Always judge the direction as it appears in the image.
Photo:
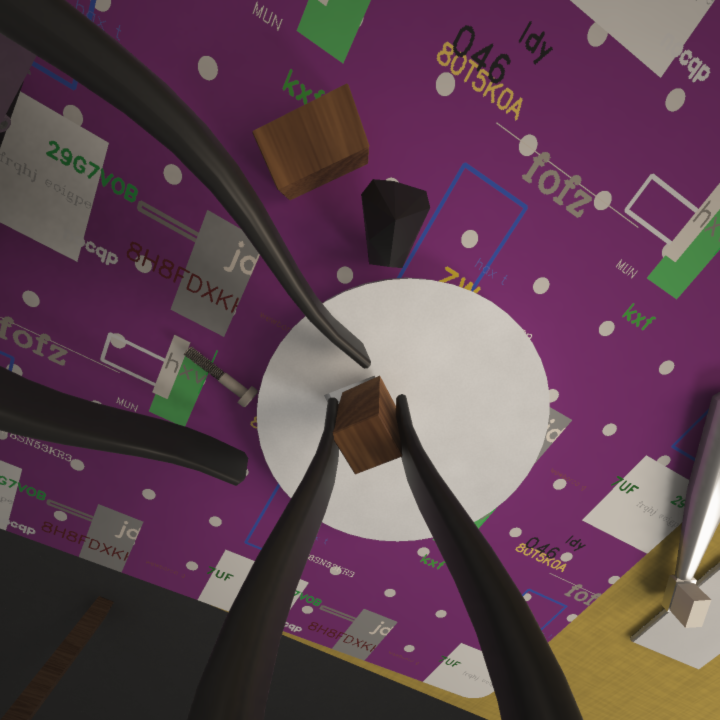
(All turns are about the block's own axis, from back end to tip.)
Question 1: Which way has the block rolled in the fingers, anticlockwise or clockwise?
anticlockwise

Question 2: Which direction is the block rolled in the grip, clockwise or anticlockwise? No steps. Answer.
anticlockwise
